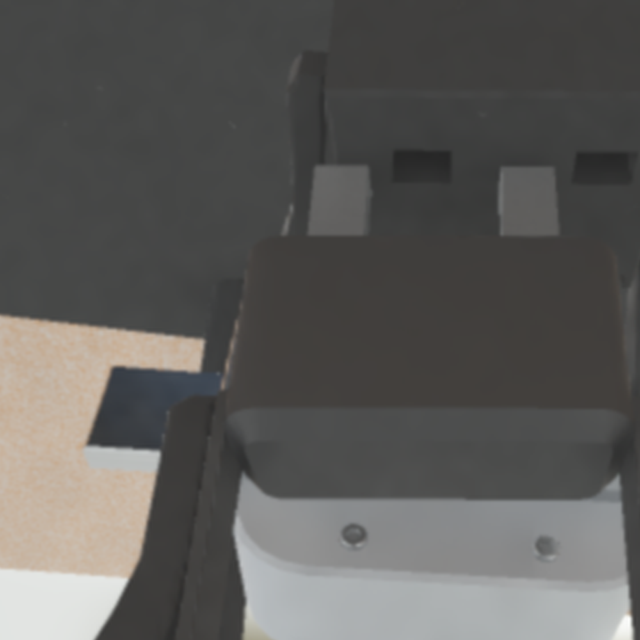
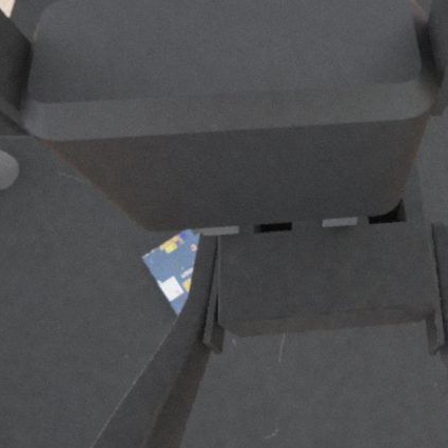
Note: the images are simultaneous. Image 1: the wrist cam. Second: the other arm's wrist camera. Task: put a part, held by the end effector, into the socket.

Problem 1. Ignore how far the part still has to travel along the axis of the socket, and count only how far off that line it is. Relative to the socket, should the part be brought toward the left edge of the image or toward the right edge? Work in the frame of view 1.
It should be brought toward the right edge.
